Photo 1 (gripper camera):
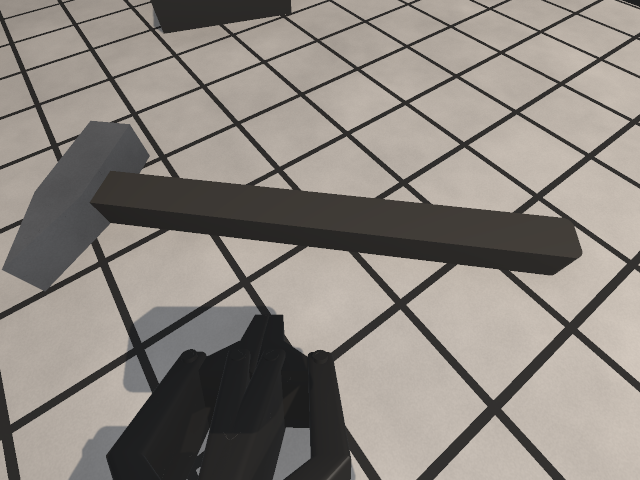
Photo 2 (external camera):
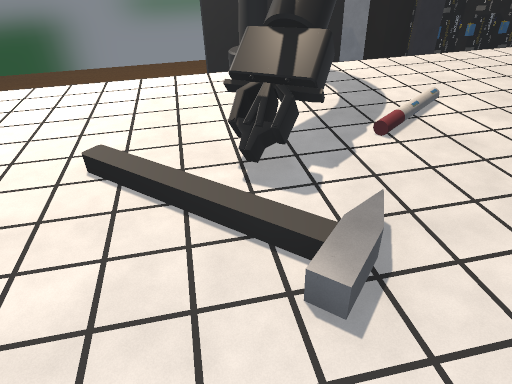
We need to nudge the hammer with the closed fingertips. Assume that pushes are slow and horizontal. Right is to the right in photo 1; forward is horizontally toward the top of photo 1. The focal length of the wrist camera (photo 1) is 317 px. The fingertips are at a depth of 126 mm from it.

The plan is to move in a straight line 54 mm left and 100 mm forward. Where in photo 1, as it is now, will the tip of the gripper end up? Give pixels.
(188, 160)

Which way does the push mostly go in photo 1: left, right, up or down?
up

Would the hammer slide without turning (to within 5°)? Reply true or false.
false
